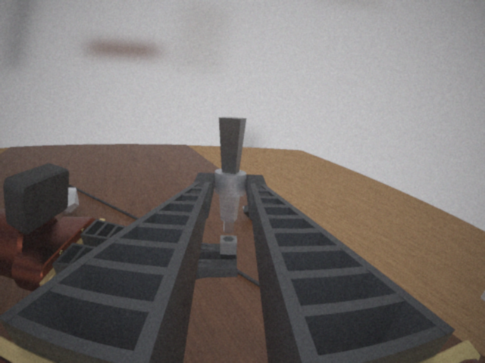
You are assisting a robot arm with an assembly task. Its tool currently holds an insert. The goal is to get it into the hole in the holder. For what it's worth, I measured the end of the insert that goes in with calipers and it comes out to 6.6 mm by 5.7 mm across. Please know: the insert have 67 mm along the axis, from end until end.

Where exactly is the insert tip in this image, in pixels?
(228, 231)
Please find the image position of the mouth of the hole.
(228, 238)
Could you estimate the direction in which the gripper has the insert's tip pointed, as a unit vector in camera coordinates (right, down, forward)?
[-0.05, 0.95, 0.31]
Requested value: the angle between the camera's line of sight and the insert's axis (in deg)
60°
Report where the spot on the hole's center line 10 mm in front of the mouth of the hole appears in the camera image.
(228, 225)
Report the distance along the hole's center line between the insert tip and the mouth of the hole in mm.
10.0 mm
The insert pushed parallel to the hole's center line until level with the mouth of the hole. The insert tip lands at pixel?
(228, 244)
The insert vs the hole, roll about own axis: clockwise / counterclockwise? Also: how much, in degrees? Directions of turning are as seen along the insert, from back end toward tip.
Can't tell exactly from this view: probably between 29° clockwise and 15° counterclockwise. A closer look or another angle would help.
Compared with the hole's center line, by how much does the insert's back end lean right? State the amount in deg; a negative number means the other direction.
0
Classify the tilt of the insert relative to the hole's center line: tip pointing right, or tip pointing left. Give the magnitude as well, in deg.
0°
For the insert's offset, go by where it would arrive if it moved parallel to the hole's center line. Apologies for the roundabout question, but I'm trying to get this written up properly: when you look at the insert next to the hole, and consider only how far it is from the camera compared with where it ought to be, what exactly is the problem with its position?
It's too close to the camera
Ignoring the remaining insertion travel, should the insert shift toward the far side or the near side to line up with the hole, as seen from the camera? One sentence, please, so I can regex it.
It should shift toward the far side.
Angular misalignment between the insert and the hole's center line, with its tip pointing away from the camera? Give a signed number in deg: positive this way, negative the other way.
0
